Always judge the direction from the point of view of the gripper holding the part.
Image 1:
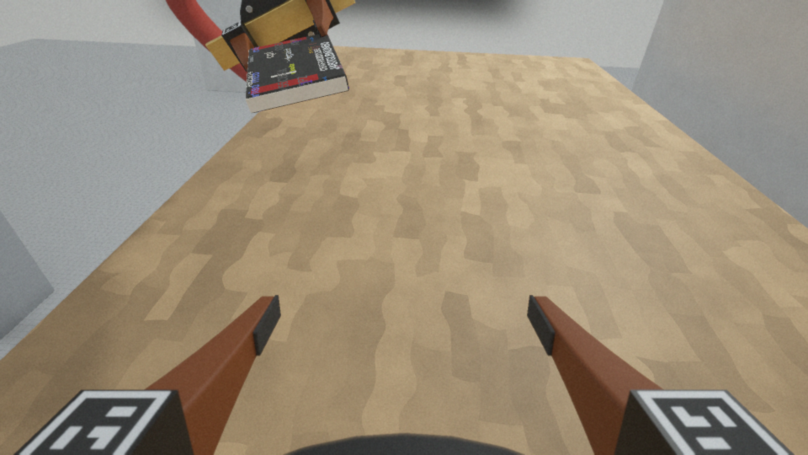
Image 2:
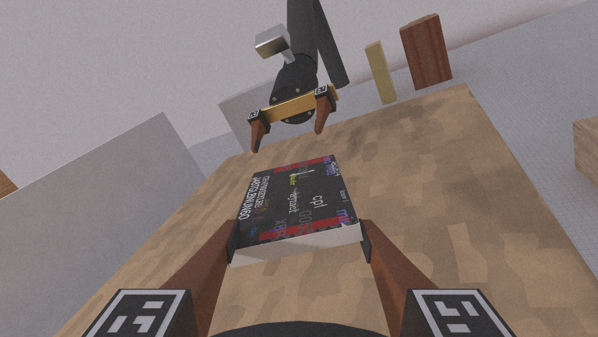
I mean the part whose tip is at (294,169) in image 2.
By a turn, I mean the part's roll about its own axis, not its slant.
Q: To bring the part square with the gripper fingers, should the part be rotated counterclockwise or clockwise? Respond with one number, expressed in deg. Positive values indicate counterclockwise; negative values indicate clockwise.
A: -14
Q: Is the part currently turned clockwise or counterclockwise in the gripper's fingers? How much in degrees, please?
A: counterclockwise, 14°
